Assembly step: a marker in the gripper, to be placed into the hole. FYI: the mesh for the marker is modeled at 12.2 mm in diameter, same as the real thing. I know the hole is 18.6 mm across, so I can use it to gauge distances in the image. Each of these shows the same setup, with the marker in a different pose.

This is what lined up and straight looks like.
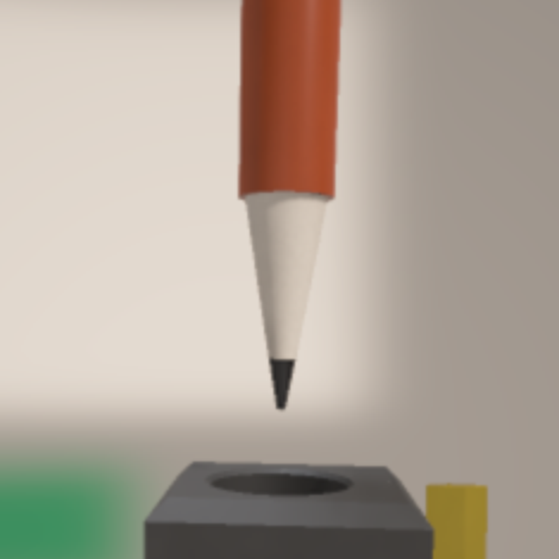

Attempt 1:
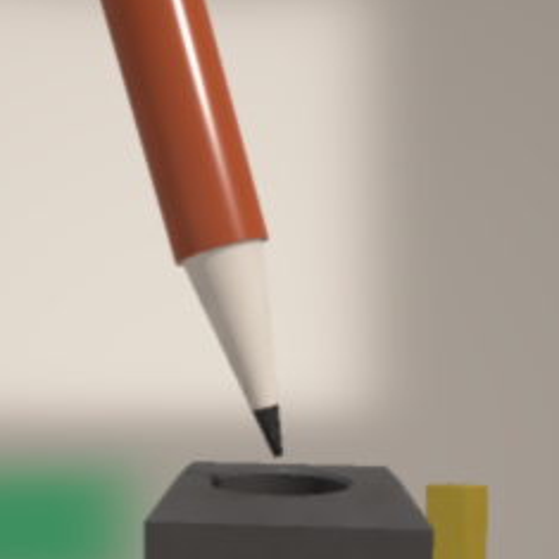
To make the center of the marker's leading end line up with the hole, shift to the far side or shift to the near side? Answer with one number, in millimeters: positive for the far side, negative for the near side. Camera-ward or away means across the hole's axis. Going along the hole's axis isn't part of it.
3.4
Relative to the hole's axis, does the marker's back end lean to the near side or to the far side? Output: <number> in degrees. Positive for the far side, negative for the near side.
2
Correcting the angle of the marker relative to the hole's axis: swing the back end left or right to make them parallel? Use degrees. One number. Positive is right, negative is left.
17

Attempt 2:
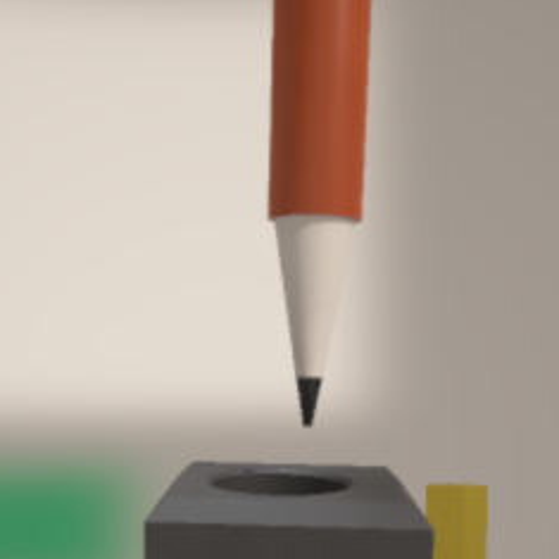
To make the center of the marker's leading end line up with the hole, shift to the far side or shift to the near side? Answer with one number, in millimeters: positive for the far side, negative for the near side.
-2.0
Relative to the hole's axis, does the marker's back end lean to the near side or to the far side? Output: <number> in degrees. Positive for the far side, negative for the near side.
0
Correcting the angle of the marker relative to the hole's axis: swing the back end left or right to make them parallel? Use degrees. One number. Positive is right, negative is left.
0

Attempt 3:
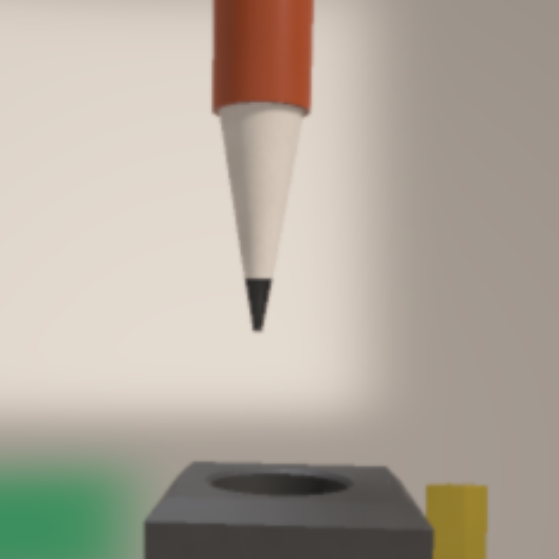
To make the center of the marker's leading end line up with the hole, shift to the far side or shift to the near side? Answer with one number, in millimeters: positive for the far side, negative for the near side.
0.0
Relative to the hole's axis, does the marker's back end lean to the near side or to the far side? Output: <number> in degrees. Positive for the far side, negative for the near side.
-2
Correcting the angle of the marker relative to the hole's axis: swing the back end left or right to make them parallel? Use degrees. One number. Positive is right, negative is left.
0

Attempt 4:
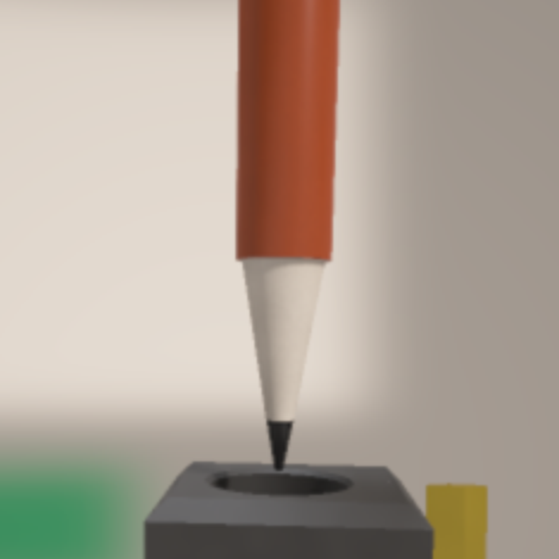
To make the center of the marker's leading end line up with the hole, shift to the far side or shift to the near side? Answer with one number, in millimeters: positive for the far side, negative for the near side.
1.8
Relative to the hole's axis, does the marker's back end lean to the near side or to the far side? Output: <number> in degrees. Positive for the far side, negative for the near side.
0
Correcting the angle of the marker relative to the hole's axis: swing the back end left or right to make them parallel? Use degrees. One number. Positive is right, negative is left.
0

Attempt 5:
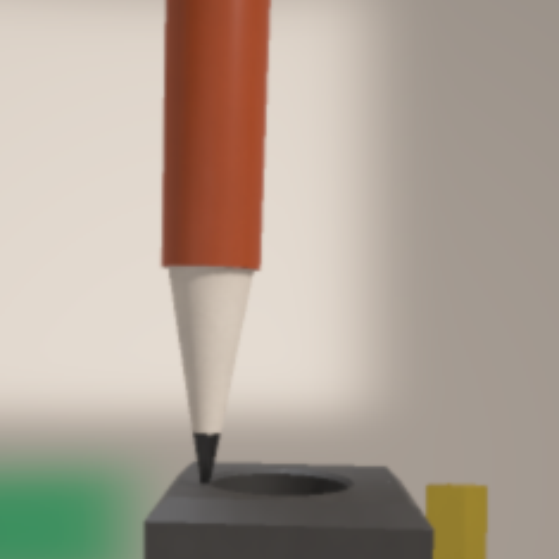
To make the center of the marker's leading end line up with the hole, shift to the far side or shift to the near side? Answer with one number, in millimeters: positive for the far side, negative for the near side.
5.1
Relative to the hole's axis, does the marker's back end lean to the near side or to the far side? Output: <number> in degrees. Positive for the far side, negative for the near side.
0
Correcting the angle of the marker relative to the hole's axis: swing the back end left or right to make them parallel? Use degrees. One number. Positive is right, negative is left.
-1

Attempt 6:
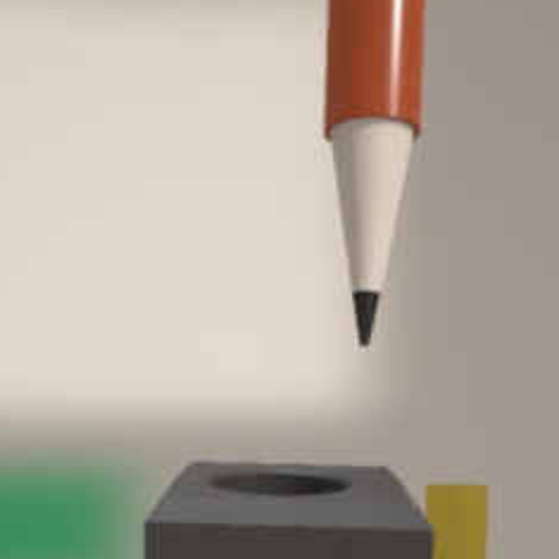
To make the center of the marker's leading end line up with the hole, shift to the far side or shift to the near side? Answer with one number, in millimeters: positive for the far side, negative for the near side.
0.7
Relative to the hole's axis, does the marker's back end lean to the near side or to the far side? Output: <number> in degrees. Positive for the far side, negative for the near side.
8

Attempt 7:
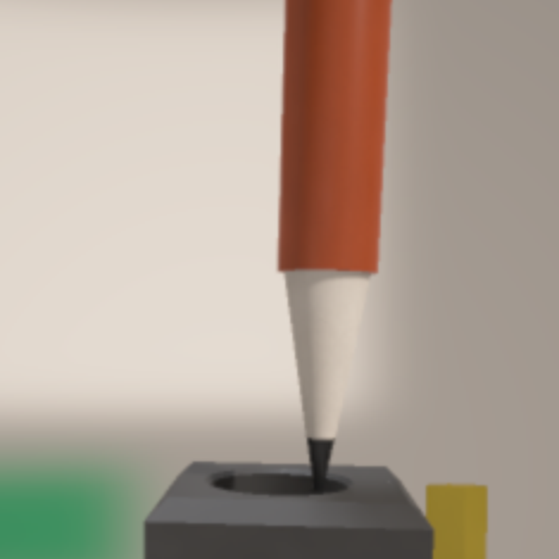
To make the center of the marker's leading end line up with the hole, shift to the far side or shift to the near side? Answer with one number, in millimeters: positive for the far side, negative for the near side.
5.8
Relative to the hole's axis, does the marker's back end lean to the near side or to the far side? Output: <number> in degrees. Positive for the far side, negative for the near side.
0
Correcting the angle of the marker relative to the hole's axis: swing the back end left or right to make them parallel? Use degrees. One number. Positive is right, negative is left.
0
